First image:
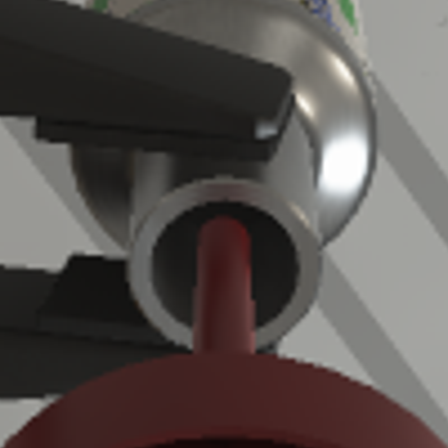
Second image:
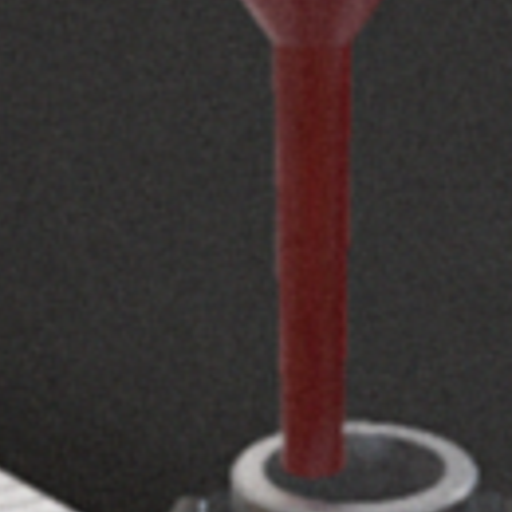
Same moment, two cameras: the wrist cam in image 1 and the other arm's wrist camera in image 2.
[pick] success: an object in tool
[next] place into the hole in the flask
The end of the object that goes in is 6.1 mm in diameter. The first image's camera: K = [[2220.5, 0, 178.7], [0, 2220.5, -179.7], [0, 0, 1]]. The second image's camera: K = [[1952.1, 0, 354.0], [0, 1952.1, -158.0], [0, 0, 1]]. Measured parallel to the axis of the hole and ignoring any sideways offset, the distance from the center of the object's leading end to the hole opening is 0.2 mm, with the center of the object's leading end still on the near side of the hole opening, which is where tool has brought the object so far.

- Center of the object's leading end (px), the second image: (313, 465)
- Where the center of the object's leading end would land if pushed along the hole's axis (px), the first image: (223, 238)
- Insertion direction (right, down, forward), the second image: [0.00, 1.00, 0.07]
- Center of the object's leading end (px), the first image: (223, 239)
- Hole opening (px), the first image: (224, 269)
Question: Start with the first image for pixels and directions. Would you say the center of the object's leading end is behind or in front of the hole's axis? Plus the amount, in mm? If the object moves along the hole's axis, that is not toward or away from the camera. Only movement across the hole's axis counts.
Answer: 3.3 mm in front
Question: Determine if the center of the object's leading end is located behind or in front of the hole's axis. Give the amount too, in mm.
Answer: 3.3 mm in front
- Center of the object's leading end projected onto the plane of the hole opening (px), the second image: (313, 467)
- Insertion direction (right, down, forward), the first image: [0.01, -0.27, 0.96]
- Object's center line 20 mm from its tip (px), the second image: (312, 219)
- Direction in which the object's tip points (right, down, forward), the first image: [0.02, -0.27, 0.96]
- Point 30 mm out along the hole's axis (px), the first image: (226, 429)
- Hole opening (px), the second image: (354, 466)
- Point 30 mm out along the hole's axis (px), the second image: (354, 96)
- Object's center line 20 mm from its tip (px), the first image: (223, 339)
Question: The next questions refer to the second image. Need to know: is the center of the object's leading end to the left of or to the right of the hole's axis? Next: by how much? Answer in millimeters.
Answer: 3.3 mm left
